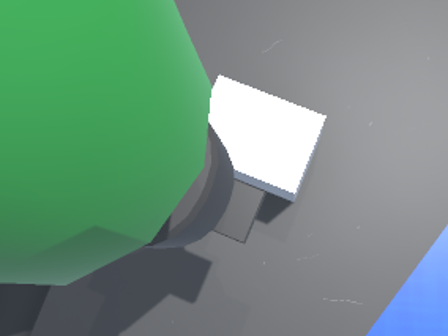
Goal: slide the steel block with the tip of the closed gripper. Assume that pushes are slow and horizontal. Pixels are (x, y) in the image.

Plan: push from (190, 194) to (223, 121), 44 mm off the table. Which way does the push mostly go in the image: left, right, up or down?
up

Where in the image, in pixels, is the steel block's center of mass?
(258, 142)

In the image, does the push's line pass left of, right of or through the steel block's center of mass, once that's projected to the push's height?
Left of it

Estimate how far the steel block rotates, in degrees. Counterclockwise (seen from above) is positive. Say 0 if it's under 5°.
-38
